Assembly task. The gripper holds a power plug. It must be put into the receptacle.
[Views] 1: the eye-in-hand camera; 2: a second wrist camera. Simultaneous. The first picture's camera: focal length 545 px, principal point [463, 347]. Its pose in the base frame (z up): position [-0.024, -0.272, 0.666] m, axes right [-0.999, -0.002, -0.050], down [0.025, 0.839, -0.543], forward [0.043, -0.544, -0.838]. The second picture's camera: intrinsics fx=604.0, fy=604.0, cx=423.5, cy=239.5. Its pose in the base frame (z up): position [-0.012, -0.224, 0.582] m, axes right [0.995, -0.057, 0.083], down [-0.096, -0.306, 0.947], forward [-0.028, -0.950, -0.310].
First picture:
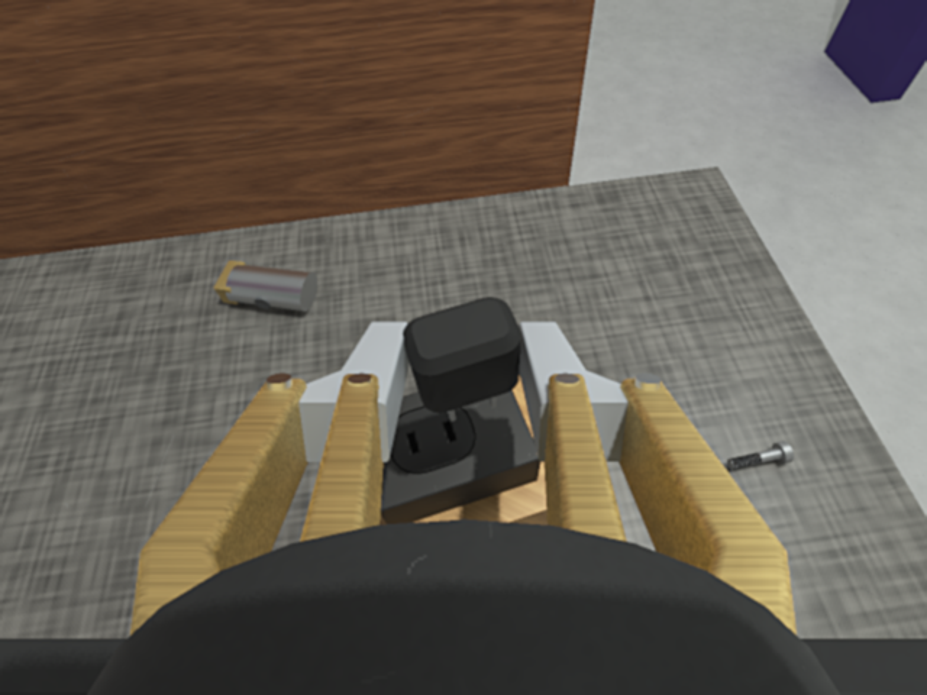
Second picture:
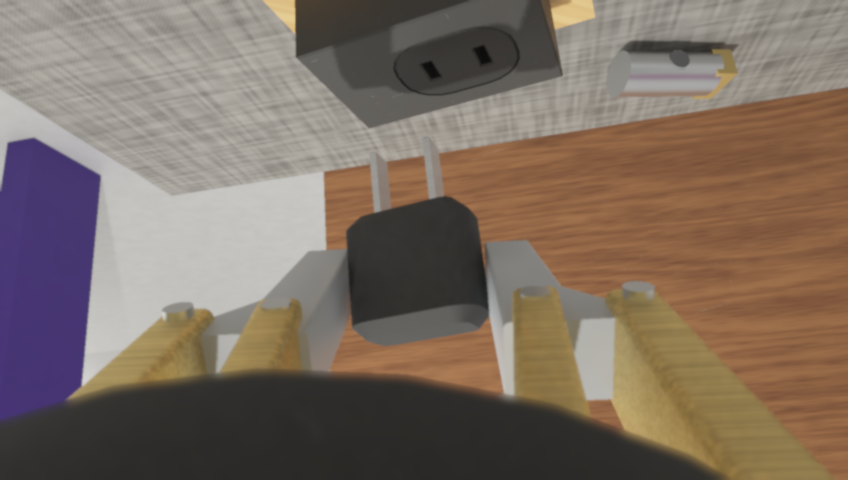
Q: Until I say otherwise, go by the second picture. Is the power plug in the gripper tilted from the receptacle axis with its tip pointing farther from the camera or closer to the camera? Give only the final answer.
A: Farther
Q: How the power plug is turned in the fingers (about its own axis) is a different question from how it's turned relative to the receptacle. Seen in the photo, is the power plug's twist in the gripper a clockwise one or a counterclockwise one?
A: It's a counterclockwise twist.
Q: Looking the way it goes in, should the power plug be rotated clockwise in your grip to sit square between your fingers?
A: Yes
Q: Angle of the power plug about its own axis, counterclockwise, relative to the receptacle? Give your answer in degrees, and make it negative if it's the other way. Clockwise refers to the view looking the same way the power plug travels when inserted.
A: 0
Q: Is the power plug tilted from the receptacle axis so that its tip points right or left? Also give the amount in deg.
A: 1° left
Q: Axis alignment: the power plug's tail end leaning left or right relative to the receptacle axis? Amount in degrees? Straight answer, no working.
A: 1° right
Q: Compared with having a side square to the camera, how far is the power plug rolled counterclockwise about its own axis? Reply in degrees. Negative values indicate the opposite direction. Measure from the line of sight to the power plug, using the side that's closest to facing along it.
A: 20
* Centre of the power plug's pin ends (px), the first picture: [470, 405]
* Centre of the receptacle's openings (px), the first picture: [431, 436]
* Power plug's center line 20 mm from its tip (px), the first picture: [466, 373]
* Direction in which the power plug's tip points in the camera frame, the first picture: [0.07, 0.52, 0.85]
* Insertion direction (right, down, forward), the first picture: [0.05, 0.54, 0.84]
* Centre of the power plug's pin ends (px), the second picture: [403, 149]
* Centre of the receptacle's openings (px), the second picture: [456, 64]
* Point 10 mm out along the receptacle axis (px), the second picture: [461, 101]
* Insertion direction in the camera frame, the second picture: [-0.08, -0.95, 0.31]
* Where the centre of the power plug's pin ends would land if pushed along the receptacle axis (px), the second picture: [397, 72]
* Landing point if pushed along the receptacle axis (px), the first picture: [473, 433]
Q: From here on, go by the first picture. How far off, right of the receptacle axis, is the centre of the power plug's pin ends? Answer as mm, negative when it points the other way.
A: 13.9
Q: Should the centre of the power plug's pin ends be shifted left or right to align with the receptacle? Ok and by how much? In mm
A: 13.9 mm left
